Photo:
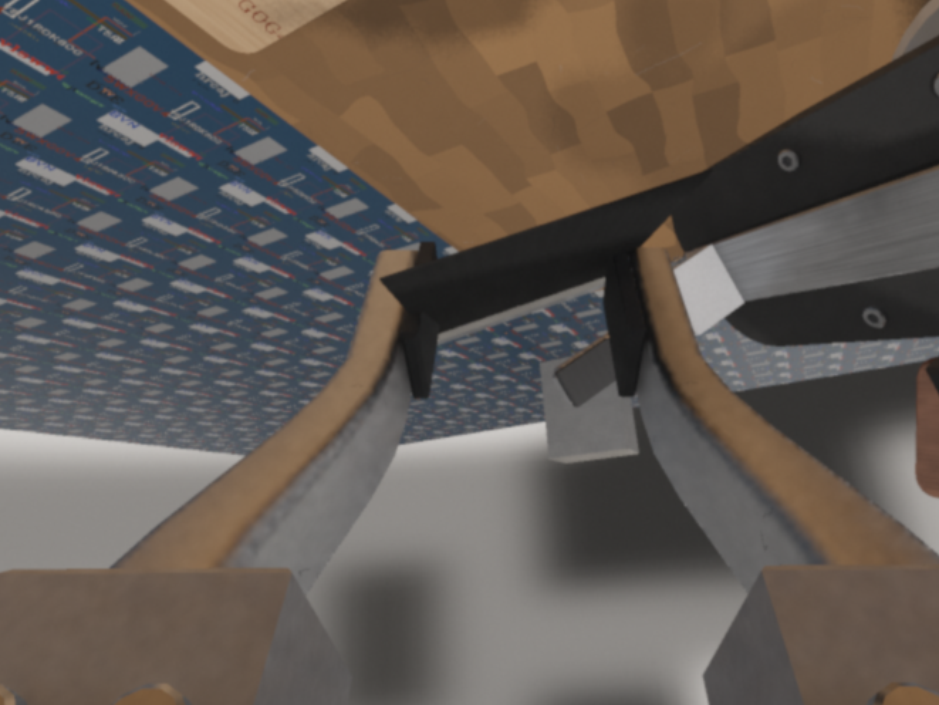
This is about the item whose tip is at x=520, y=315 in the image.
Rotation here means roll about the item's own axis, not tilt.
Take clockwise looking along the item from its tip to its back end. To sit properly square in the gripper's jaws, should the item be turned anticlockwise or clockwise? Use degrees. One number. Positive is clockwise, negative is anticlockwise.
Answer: -19
